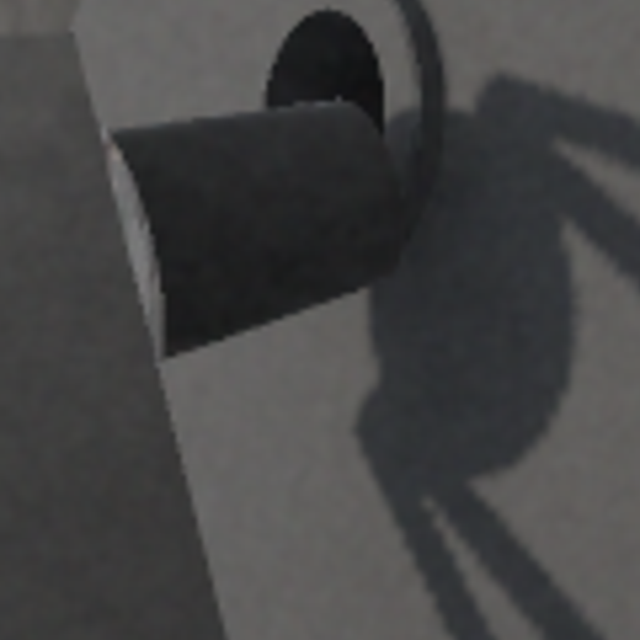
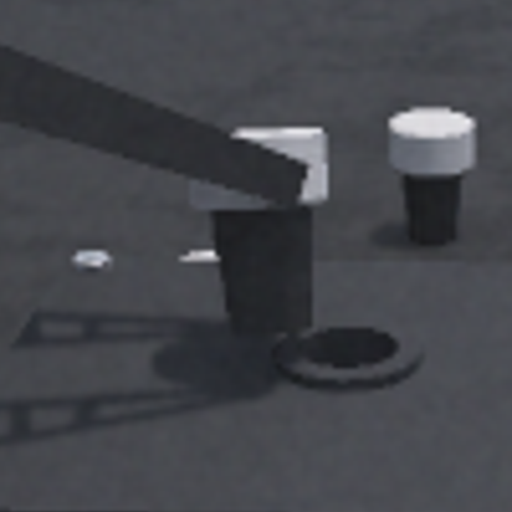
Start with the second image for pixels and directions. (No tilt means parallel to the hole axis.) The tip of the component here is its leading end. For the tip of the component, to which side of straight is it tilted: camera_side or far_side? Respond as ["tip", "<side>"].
["tip", "camera_side"]
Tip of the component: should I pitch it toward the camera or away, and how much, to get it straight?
Away, 17°
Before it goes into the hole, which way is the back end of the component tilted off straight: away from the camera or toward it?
The back end is tilted 17° away from the camera.
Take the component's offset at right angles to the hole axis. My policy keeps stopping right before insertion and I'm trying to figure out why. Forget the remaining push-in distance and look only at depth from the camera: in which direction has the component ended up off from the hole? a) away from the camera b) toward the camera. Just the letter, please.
b
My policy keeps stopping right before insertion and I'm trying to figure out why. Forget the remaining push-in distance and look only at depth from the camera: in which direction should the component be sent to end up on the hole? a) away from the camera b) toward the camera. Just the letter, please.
a
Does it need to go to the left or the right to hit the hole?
right
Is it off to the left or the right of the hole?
left
